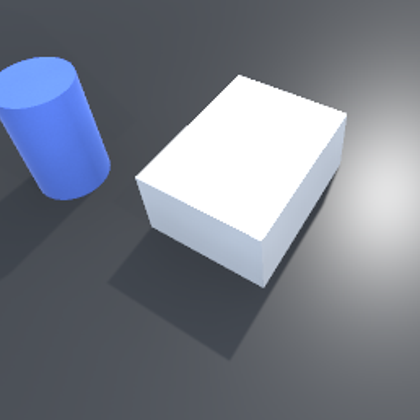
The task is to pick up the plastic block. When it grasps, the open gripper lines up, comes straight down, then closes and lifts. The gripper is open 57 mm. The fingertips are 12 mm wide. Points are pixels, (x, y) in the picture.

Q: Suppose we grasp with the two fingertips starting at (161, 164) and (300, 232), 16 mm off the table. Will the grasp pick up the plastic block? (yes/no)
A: yes
